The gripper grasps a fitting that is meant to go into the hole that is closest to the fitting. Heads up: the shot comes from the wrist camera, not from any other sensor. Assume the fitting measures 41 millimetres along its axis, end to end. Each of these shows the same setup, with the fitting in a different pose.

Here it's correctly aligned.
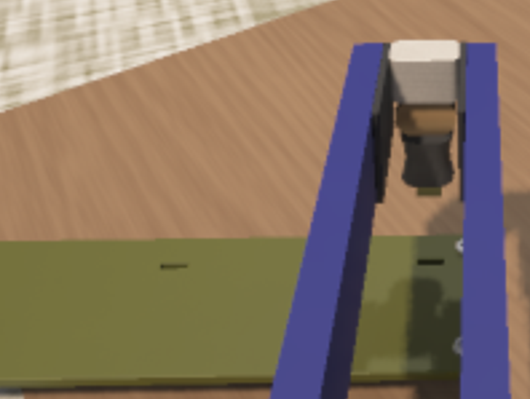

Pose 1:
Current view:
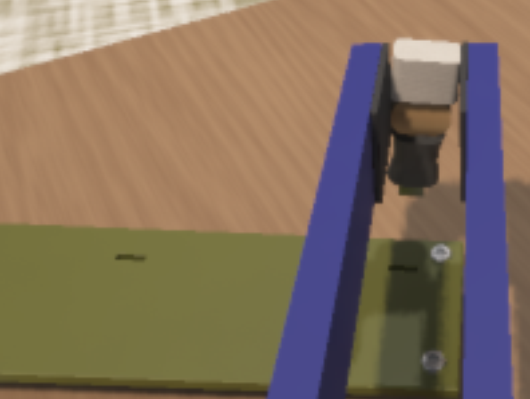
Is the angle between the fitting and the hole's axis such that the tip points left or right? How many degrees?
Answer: Left, 4.3°
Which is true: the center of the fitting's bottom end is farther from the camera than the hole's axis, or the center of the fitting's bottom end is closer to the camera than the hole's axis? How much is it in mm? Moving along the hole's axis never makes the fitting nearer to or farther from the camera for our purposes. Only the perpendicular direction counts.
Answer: Farther, 10 mm
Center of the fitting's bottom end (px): (410, 194)

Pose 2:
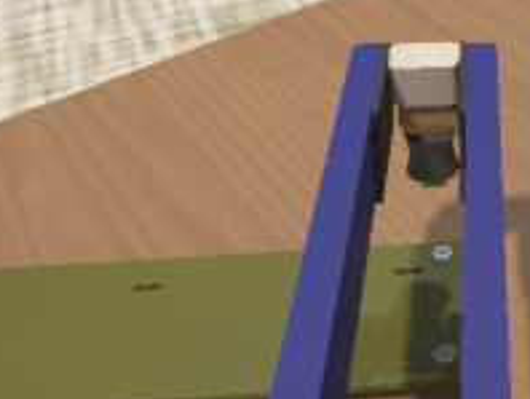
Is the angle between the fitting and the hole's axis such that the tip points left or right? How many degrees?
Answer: Right, 2.5°
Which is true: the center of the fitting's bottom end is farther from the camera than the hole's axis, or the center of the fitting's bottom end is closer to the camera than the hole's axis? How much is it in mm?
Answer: Farther, 3 mm
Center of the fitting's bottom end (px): (434, 185)
